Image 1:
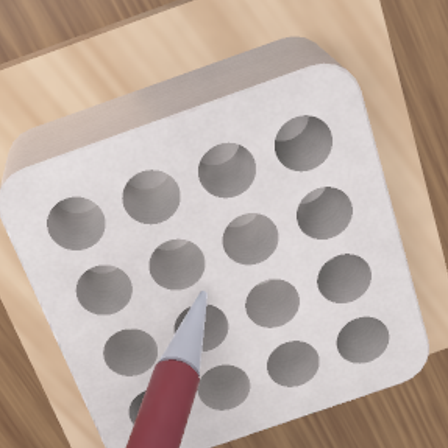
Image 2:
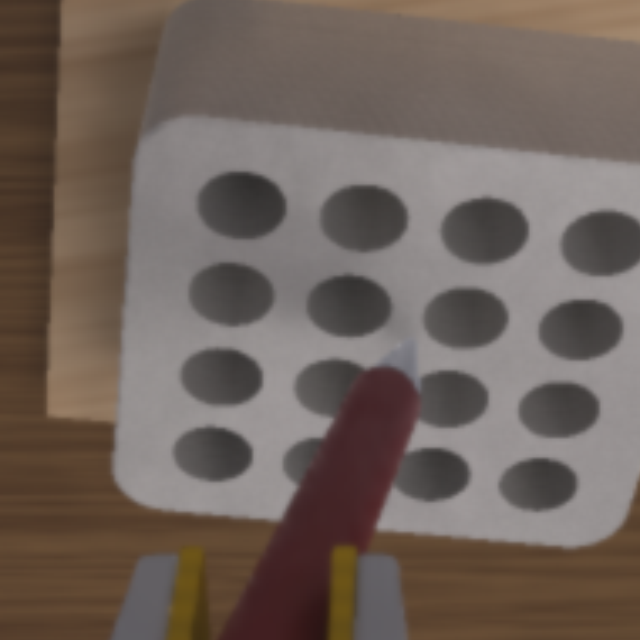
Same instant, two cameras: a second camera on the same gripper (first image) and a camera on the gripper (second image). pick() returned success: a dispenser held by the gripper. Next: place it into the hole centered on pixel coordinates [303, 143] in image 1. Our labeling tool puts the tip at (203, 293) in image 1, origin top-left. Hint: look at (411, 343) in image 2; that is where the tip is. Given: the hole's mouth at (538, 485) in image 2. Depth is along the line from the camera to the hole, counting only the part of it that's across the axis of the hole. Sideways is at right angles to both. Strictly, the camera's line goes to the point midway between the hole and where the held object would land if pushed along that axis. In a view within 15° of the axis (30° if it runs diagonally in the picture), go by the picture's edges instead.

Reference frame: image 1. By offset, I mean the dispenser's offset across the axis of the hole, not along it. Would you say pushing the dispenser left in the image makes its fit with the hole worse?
Yes
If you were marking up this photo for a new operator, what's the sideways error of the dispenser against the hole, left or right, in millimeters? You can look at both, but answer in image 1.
Left, 27.4 mm
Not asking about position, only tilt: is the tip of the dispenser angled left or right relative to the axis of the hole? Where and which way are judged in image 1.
Right
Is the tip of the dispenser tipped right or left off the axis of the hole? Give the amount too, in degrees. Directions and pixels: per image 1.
27° right
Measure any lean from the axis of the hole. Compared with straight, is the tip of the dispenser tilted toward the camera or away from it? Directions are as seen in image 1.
The tip is tilted 12° toward the camera.
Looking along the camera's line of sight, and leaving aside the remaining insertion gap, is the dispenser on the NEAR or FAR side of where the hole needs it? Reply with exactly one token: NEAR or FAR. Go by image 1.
FAR
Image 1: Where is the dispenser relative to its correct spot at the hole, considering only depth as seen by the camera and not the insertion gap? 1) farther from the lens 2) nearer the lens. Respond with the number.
1
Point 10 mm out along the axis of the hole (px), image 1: (316, 161)
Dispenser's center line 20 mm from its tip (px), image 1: (175, 379)
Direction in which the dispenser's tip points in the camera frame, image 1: [0.27, -0.66, 0.70]
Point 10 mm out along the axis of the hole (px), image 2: (544, 552)
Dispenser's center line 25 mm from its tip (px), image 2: (374, 423)
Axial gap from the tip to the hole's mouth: 2.2 mm
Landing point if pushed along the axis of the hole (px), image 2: (411, 329)
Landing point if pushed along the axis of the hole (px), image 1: (202, 288)
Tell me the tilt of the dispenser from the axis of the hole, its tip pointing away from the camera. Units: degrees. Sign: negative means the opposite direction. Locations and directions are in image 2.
28
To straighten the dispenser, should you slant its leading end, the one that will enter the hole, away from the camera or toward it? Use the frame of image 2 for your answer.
toward
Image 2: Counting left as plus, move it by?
-15.1 mm
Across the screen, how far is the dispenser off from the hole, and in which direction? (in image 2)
15.1 mm to the left
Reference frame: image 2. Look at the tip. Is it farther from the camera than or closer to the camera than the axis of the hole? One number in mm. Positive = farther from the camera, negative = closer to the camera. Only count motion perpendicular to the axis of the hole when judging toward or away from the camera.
-29.2
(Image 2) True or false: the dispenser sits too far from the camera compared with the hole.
False
